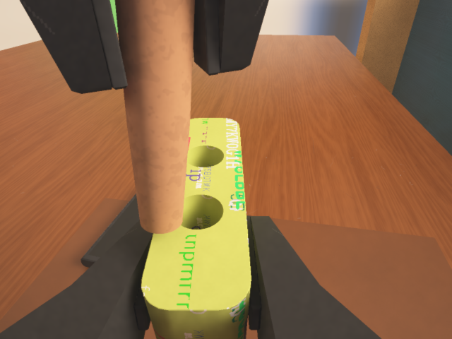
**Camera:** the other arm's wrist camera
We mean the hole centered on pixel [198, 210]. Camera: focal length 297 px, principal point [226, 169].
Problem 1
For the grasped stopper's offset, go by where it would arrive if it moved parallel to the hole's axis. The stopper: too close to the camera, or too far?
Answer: Too close

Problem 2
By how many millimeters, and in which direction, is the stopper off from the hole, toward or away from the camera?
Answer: 5.1 mm toward the camera

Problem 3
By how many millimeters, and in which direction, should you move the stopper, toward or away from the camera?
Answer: 5.1 mm away from the camera

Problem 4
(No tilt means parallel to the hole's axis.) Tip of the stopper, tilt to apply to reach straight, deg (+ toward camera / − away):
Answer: -7°

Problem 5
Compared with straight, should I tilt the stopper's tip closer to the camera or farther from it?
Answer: Farther from the camera.

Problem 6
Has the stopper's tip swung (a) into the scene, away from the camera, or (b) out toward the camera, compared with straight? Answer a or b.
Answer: b

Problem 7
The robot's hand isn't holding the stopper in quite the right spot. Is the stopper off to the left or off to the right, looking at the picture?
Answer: It's off to the left.

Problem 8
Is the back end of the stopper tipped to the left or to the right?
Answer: right

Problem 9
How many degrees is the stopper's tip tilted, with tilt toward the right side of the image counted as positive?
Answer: -6°
